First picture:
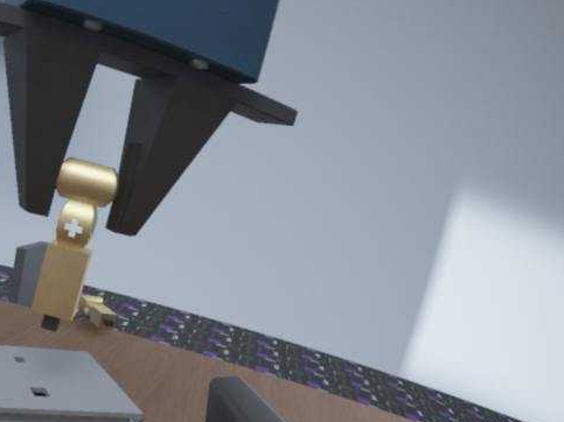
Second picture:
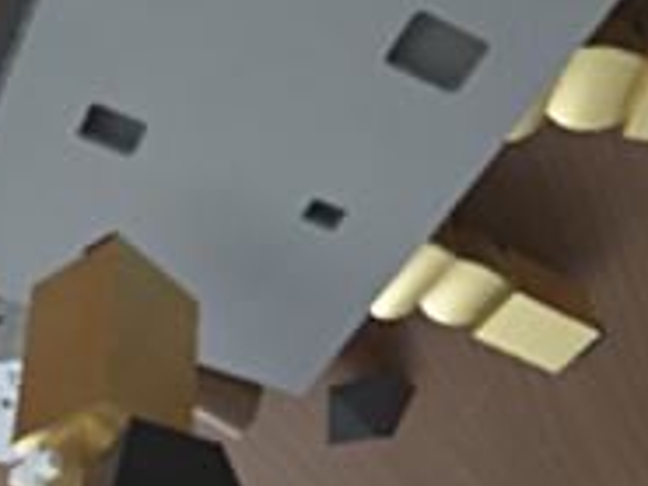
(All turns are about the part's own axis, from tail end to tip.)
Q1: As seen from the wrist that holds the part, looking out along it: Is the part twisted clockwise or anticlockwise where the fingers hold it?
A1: Clockwise

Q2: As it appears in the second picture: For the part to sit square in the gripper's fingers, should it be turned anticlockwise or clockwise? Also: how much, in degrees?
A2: Anticlockwise, 25 degrees

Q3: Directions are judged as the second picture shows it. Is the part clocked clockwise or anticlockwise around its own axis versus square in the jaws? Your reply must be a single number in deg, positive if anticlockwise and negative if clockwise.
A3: -25

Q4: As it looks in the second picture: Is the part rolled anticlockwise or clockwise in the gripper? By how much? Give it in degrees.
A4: Clockwise, 25 degrees
